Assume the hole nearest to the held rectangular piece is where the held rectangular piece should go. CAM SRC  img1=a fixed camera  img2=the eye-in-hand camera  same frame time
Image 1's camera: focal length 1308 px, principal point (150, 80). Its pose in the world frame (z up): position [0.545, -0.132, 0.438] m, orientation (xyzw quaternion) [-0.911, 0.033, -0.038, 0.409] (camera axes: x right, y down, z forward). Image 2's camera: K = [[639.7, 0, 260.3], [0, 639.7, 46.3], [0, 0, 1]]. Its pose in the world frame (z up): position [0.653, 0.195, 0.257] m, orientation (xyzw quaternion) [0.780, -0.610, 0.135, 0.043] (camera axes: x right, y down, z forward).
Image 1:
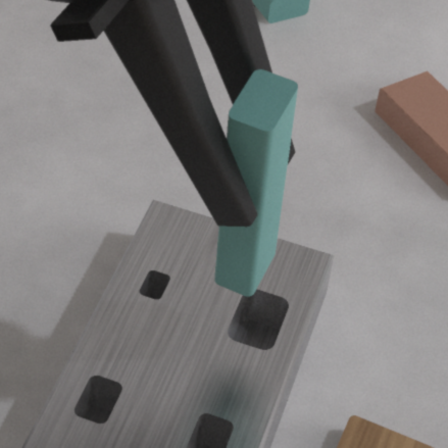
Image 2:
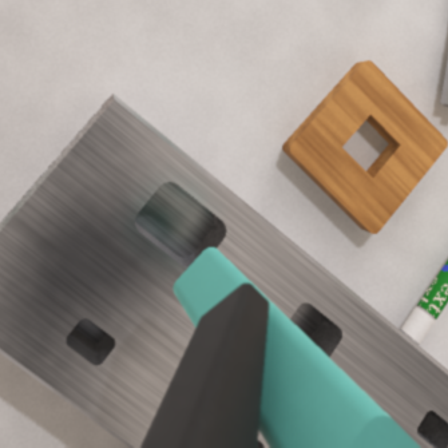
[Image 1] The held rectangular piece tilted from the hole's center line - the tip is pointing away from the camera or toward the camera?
away
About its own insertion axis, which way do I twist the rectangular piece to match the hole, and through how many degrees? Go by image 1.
Counterclockwise, through 6 degrees.
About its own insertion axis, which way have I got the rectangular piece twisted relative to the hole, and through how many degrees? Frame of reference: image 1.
Clockwise, through 6 degrees.
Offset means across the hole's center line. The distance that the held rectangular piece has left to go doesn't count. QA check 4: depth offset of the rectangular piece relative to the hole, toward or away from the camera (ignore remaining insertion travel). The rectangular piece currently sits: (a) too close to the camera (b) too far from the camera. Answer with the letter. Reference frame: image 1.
a
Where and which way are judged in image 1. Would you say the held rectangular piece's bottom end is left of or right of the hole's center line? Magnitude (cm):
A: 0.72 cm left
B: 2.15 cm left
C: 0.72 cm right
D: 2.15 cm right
A
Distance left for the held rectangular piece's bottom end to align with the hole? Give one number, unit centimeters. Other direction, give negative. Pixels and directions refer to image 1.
-0.72
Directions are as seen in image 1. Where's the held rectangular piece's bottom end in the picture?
(245, 266)
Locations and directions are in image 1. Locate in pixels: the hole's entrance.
(258, 318)
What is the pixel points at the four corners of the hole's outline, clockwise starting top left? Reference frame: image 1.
(246, 285), (291, 300), (271, 352), (224, 337)
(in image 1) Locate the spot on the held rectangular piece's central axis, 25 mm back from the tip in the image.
(250, 220)
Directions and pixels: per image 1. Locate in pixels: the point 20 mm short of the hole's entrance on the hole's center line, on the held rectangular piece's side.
(263, 282)
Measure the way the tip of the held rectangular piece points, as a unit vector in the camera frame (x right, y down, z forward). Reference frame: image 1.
[-0.01, 0.70, 0.72]
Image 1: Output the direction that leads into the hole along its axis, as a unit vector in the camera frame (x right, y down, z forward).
[-0.04, 0.75, 0.66]
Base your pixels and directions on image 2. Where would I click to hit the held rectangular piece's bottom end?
(221, 296)
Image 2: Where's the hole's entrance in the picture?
(181, 226)
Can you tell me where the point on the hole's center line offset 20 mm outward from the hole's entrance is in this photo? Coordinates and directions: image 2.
(192, 238)
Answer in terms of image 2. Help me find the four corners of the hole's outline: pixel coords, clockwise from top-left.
(167, 176), (231, 228), (195, 276), (129, 223)
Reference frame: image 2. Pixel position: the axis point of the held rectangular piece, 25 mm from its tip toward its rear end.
(253, 335)
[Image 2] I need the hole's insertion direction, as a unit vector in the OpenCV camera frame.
[-0.26, 0.10, 0.96]
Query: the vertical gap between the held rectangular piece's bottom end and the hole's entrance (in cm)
3.76
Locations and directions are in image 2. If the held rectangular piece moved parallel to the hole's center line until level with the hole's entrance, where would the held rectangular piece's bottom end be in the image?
(195, 261)
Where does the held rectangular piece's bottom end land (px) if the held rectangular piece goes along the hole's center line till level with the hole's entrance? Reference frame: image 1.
(235, 334)
